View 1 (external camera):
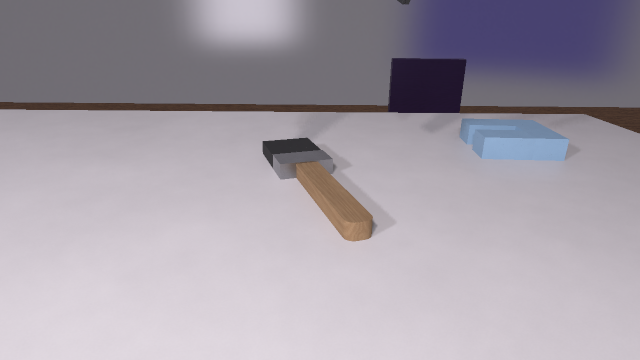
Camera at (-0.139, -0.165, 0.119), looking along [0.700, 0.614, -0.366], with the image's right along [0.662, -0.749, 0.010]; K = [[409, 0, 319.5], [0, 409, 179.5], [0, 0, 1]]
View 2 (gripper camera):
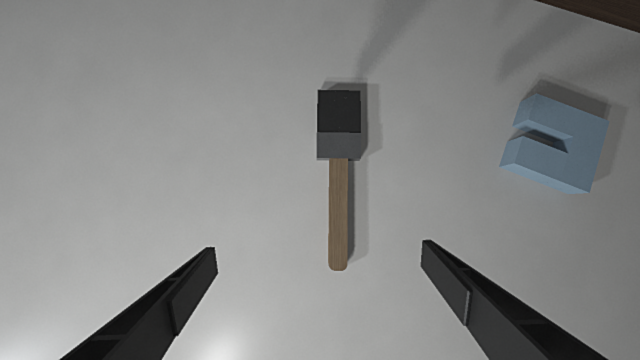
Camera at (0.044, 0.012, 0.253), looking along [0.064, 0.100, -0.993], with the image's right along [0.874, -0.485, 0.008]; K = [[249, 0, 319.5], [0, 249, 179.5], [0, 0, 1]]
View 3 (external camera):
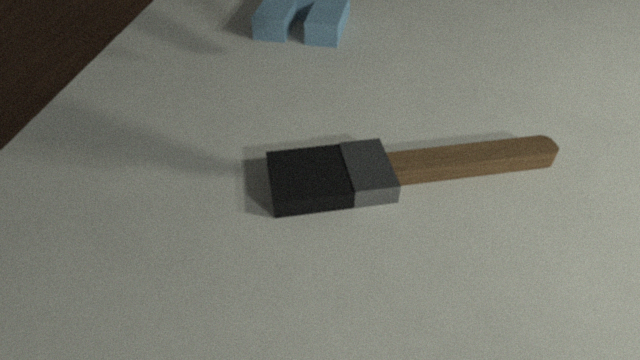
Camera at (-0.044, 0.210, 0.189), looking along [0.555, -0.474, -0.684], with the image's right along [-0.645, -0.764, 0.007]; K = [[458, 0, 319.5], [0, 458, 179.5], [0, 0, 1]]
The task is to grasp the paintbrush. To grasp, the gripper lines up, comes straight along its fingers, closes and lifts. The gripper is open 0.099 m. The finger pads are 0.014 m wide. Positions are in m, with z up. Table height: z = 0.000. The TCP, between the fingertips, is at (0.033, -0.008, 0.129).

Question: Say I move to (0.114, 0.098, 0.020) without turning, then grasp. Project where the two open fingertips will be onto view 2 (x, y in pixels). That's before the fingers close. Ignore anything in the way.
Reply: (288, 98) and (388, 96)

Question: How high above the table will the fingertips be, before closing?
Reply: 0.020 m

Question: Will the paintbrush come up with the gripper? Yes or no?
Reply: No

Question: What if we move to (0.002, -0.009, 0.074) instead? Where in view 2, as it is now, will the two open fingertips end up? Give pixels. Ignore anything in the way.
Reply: (208, 267) and (351, 262)

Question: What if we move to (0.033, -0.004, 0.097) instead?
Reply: (235, 244) and (396, 238)

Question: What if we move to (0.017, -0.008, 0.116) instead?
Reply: (198, 270) and (384, 264)

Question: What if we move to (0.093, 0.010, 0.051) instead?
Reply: (312, 184) and (433, 180)

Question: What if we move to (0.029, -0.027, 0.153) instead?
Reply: (202, 322) and (462, 313)

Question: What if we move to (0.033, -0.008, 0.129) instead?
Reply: (217, 260) and (421, 253)

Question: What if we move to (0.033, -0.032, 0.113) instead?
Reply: (249, 294) and (432, 288)

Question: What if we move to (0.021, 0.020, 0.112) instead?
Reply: (187, 220) and (363, 214)
